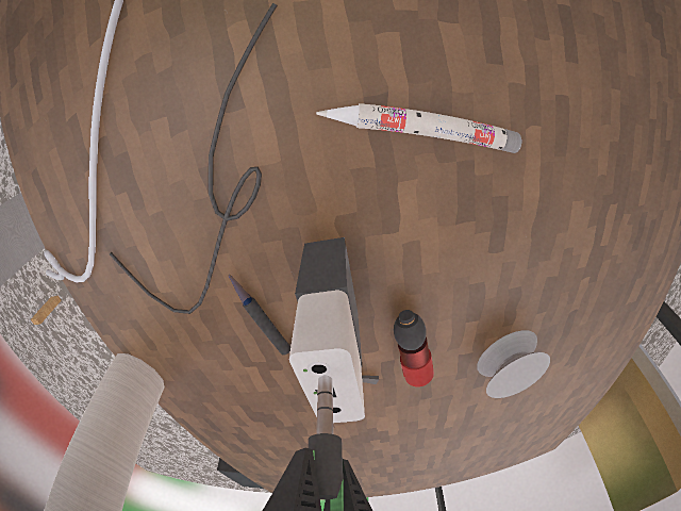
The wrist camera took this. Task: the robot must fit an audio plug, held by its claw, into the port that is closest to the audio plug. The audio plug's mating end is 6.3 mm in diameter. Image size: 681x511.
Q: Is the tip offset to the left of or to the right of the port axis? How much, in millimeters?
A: Right, 3 mm

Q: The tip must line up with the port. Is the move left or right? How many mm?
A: Left, 3 mm

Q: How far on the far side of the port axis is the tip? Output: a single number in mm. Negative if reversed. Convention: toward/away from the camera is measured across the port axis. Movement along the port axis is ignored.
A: 0

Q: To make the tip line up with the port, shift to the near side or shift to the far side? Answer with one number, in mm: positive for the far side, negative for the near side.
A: 0
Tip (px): [325, 378]
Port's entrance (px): [319, 369]
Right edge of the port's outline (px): [326, 369]
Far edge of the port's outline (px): [318, 373]
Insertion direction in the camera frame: [-0.01, -0.51, 0.86]
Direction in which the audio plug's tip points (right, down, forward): [-0.03, -0.50, 0.87]
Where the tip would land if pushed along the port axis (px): [325, 369]
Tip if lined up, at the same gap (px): [318, 377]
